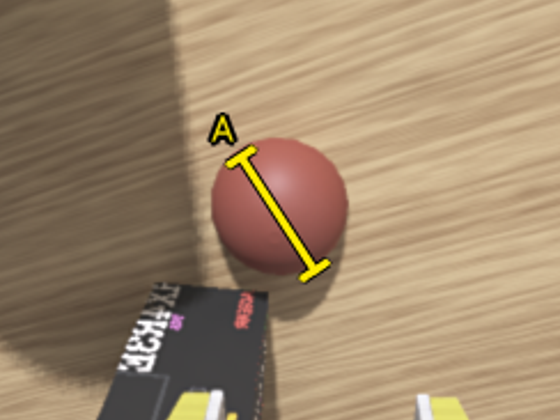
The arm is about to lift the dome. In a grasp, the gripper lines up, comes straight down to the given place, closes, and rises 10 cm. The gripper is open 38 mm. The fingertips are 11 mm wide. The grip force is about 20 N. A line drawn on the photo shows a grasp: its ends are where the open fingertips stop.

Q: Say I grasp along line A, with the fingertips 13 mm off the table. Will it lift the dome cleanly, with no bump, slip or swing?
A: No
